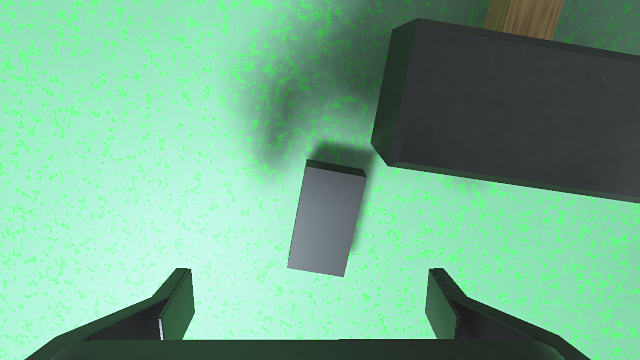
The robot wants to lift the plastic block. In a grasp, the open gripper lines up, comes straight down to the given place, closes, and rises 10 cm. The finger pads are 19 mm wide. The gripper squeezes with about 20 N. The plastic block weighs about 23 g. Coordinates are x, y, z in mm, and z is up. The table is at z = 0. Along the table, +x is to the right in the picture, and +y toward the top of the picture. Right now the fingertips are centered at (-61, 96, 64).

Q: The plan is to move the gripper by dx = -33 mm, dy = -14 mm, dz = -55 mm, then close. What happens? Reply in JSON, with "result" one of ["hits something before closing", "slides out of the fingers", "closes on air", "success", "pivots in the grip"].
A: {"result": "hits something before closing"}

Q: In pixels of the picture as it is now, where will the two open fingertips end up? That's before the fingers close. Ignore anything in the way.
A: (162, 258) and (334, 258)

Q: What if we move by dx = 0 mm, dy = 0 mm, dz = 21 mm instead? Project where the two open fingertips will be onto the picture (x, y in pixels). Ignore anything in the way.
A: (176, 323) and (443, 323)

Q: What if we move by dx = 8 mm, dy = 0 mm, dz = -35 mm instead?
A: (231, 250) and (422, 251)
